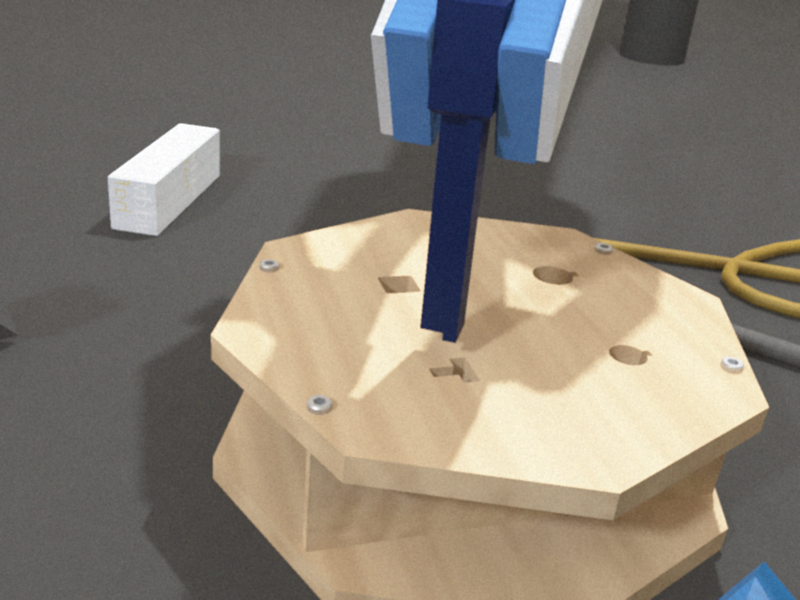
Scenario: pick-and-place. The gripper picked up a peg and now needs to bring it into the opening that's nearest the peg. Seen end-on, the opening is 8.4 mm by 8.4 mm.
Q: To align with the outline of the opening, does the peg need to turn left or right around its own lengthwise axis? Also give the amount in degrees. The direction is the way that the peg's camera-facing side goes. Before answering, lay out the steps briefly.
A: Across its bottom, its midline runs from (421, 325) to (460, 333)
Matched to the opening, that would run from (421, 331) to (459, 328)
So it's rolled about 32° left
So: right, 32°
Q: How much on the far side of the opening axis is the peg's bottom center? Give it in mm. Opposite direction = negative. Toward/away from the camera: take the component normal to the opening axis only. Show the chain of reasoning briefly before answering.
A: Bottom at (440, 329), opening at (452, 370)
Gap along the axis ≈ 4.9 mm
Pushed straight in, it lands at (437, 351)
Its miss has a component of 17.4 px to the far side
Scale that way ≈ 2.74 px/mm
Offset = 17.4 / 2.74 = 6.4 mm
So: +6.4
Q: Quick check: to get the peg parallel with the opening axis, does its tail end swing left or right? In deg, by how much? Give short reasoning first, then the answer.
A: Bottom at (440, 329)
50 mm back along its center line: (469, 70)
If it were straight, that would be at (472, 70)
The difference has a component of 3.1 px left
At about 6.02 px/mm, that's 3.1 / 6.02 = 0.5 mm
Its tail end leans asin(0.5 / 50) = 1° that way, so its bottom points right
So: right, 1°
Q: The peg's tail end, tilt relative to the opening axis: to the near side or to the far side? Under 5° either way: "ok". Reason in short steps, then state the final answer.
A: If it were straight, the peg would be seen about 60° from end-on
It's seen about 60° from end-on
Its tail end leans 60 - 60 = 0°
So: ok
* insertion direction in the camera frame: [-0.08, 0.88, 0.47]
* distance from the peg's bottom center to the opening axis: 7.1 mm
